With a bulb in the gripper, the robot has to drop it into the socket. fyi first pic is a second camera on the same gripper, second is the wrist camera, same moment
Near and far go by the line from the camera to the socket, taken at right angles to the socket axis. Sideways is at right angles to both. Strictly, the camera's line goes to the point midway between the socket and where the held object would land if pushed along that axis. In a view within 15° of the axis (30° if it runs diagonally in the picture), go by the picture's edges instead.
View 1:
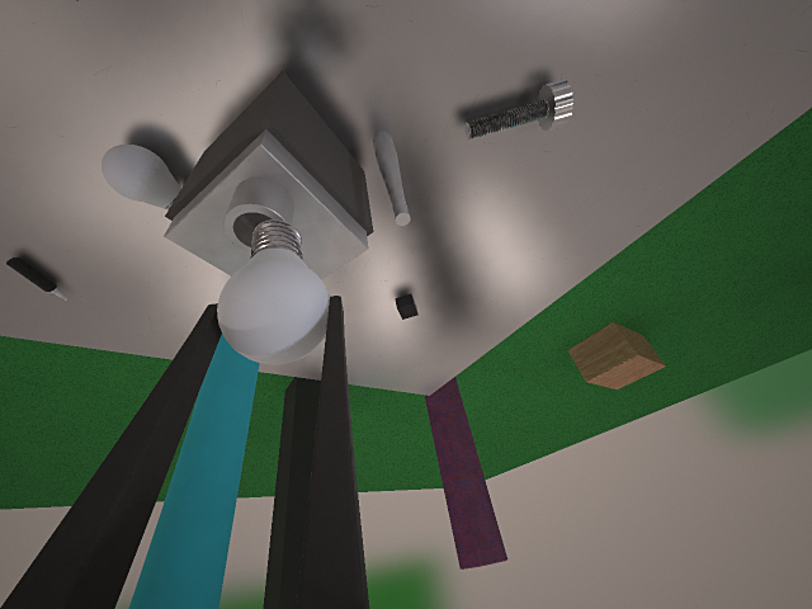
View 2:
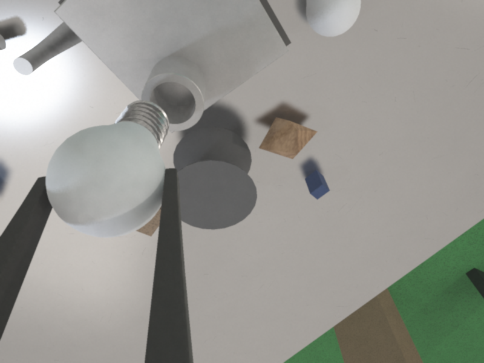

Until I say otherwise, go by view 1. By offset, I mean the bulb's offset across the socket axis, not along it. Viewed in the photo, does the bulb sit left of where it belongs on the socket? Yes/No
No
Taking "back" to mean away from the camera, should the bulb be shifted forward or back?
back
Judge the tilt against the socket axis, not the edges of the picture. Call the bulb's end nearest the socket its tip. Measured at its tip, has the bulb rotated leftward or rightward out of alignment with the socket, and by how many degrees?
Leftward, 6°
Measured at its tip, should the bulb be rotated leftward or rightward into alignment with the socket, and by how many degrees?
Rightward, 6°
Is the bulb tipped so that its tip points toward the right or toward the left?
Its tip points toward the left.
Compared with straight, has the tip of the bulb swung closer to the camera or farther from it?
farther
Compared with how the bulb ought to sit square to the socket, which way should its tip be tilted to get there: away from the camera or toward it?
Toward it
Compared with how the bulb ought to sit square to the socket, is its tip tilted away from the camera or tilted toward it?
Away from the camera
